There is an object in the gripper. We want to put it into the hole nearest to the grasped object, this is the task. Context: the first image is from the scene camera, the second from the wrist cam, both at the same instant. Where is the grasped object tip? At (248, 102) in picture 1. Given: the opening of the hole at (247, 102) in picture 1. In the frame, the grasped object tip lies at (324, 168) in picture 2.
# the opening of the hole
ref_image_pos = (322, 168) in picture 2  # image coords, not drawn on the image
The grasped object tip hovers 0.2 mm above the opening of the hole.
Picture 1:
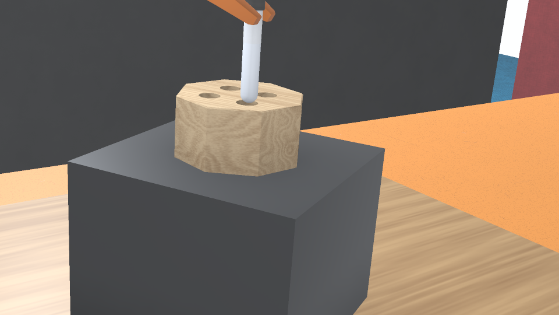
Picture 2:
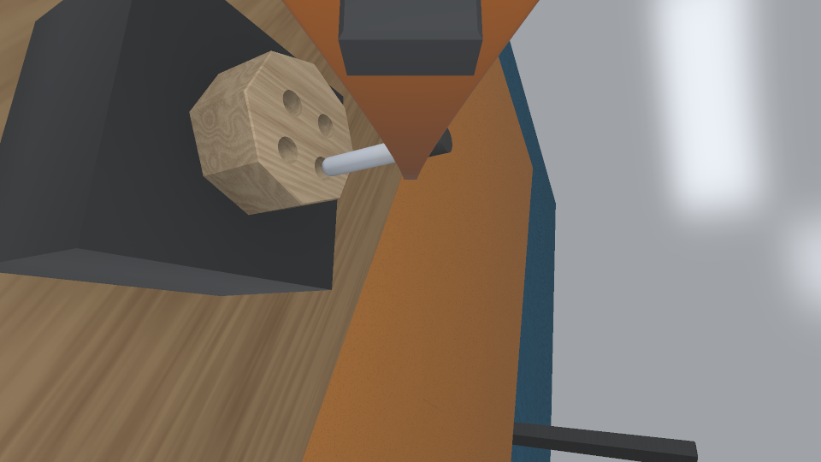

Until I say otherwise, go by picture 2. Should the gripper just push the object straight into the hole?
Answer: Yes. It's lined up and straight, so slide it straight in.
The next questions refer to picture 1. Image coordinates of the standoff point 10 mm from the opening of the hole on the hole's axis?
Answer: (248, 82)
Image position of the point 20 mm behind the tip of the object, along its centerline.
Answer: (251, 60)
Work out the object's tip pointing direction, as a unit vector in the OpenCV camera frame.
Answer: [-0.07, 0.95, 0.31]
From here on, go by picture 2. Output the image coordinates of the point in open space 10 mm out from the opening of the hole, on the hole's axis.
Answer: (341, 164)
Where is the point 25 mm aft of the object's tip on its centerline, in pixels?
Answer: (372, 156)
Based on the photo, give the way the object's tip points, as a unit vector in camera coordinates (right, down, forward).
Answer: [-0.88, 0.11, 0.47]
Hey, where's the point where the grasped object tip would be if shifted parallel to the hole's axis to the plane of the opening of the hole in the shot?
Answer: (323, 168)
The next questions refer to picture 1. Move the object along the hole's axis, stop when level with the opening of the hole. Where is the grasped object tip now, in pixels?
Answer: (248, 102)
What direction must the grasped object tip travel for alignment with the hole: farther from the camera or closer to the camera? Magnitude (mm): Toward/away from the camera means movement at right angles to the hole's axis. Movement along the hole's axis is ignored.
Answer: 0 mm
